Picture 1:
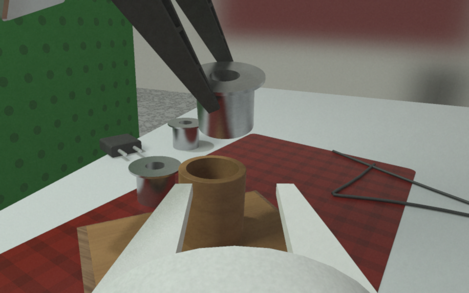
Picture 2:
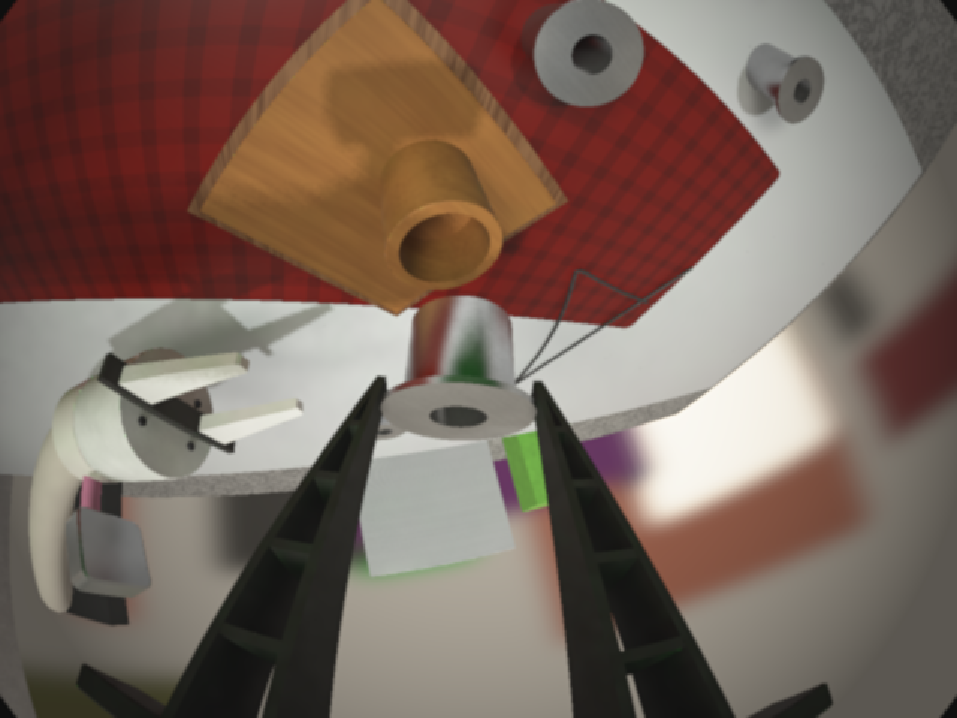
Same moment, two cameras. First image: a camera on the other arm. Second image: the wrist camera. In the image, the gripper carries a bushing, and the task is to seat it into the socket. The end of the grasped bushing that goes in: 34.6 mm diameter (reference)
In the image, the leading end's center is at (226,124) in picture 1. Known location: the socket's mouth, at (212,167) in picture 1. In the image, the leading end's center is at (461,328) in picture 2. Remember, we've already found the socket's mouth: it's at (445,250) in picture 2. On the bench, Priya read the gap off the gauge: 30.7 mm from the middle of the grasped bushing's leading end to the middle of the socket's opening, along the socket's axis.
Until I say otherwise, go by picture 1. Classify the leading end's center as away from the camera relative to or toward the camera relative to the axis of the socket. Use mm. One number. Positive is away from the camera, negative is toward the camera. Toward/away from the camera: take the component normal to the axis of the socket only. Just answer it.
-1.9
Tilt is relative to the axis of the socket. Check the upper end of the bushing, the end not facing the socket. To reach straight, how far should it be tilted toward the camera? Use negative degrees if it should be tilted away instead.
-14°
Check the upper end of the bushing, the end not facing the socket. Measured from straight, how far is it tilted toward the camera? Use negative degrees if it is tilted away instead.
14°
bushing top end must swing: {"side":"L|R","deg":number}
{"side":"R","deg":3}
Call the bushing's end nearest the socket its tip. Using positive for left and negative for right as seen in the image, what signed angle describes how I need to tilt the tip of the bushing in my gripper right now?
3°
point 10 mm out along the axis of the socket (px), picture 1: (212,153)
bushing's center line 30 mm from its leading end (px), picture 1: (224,79)
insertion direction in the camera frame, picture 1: [-0.04, 0.94, 0.34]
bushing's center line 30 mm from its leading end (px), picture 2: (458,410)
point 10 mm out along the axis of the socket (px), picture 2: (450,269)
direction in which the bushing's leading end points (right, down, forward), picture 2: [0.01, -0.86, 0.50]
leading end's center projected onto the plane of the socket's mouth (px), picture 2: (445,265)
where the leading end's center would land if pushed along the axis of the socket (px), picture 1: (224,169)
